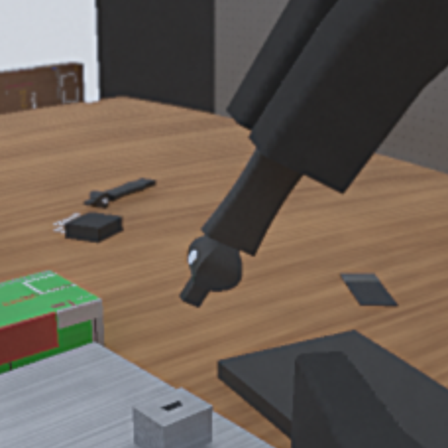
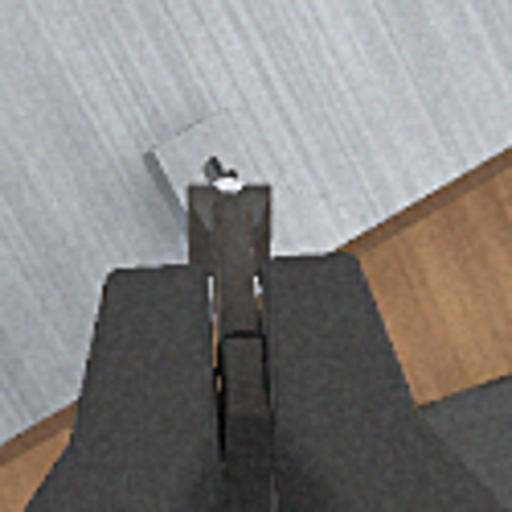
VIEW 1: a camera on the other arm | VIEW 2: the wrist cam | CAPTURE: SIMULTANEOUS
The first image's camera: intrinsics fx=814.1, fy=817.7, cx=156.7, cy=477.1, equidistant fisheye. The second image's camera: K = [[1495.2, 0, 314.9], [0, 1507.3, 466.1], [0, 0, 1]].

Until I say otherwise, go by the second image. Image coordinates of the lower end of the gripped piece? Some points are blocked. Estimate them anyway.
(226, 189)

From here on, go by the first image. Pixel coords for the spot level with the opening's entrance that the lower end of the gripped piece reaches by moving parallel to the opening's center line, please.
(189, 415)

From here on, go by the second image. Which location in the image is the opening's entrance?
(217, 178)

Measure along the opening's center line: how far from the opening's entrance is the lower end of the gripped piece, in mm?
28.1 mm

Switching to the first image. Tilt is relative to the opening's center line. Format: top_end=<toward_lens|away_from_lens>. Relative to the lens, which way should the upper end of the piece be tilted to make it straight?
top_end=away_from_lens

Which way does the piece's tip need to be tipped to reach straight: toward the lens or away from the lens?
Toward the lens, by 5.1°.

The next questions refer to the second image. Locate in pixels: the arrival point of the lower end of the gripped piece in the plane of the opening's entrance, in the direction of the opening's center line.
(180, 201)

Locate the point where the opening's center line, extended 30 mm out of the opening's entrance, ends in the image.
(271, 161)

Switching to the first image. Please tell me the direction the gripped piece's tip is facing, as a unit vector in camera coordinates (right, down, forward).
[-0.47, 0.67, 0.57]

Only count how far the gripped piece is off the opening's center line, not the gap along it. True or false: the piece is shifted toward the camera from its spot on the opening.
True

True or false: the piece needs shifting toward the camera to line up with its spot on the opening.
False

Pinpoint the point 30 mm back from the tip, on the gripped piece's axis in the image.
(263, 187)

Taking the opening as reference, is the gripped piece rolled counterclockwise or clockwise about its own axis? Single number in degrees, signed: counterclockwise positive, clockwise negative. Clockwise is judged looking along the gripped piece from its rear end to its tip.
-25.7

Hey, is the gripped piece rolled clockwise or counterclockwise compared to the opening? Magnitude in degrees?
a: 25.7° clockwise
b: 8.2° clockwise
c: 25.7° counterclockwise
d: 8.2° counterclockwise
a

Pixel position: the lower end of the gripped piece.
(190, 302)

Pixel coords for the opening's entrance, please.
(172, 406)

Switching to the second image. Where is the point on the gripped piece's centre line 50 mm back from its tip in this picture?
(245, 428)

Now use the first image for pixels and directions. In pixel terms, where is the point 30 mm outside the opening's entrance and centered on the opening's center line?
(171, 286)

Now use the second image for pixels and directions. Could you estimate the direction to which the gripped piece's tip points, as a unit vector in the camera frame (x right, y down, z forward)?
[-0.08, -0.57, 0.82]

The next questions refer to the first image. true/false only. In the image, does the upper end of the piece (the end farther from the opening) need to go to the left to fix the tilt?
true

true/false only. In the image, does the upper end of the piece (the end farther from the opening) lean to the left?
false

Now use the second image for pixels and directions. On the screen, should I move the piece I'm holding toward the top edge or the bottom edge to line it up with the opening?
top

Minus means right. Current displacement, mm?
5.0 mm
